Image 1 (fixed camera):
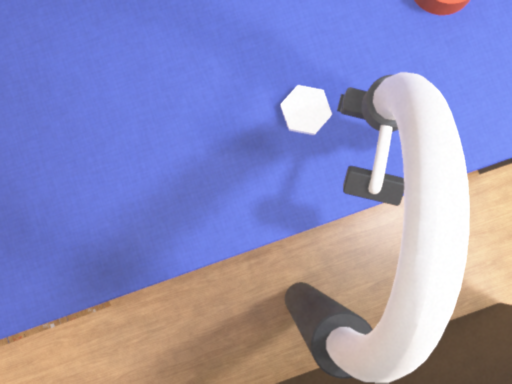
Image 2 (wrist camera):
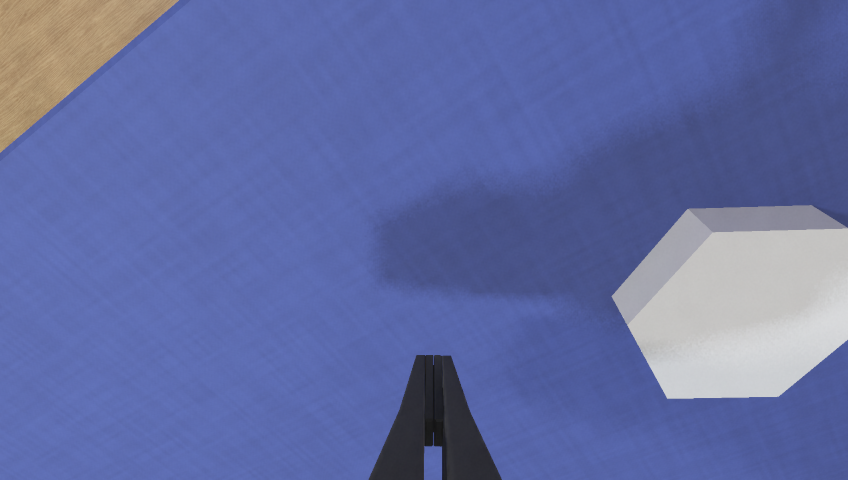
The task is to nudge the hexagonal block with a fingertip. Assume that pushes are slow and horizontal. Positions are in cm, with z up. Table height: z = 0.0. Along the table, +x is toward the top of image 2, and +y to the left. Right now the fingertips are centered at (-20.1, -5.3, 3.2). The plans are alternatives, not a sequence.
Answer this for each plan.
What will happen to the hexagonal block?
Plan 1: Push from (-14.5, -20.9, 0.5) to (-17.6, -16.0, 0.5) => It slides, and turns counterclockwise by about 10° (seen from above).
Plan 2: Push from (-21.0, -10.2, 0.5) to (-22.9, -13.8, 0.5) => It slides, and turns counterclockwise by about 20° (seen from above).
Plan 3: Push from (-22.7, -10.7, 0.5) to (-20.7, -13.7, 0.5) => It slides along with almost no turn.
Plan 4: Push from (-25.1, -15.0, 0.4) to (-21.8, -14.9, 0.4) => It slides along with almost no turn.
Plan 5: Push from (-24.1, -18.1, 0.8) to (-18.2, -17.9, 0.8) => It slides, and turns counterclockwise by about 25° (seen from above).
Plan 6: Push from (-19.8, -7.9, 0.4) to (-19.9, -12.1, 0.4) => It slides along with almost no turn.
